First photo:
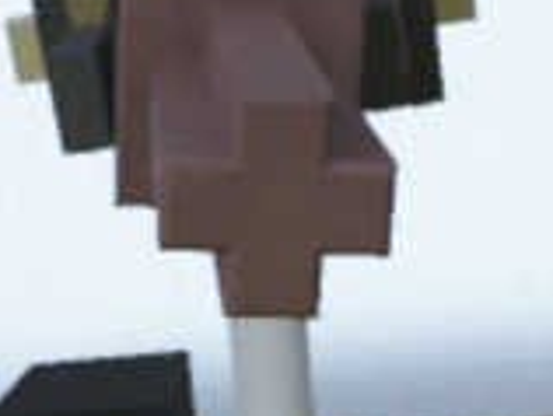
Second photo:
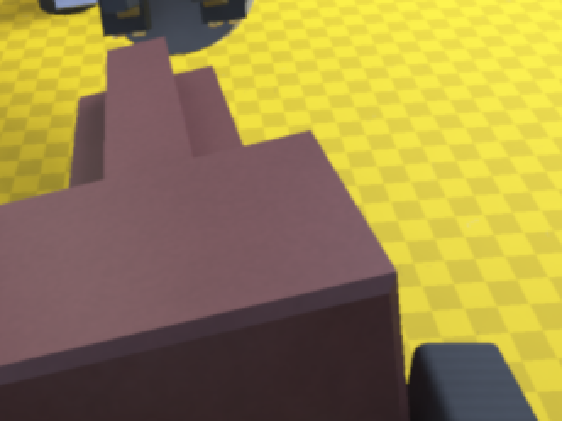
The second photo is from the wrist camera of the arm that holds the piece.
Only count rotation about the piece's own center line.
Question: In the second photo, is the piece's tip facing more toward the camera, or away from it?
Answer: away

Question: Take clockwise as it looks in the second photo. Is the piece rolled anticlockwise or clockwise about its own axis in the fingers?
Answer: anticlockwise

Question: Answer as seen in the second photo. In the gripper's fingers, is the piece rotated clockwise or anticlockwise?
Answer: anticlockwise
